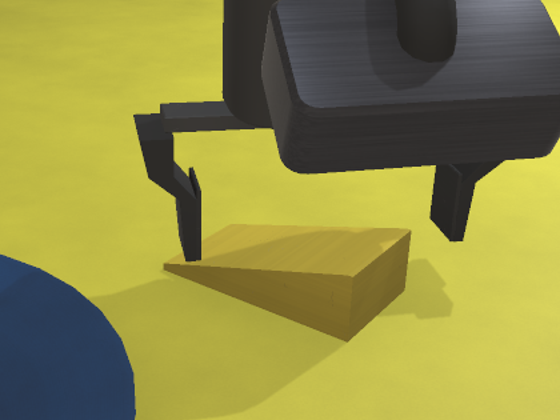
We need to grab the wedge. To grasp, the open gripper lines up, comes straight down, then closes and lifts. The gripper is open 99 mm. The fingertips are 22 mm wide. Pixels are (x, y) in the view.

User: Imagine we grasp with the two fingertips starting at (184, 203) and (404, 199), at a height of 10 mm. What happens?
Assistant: The fingers miss it, and close on air.
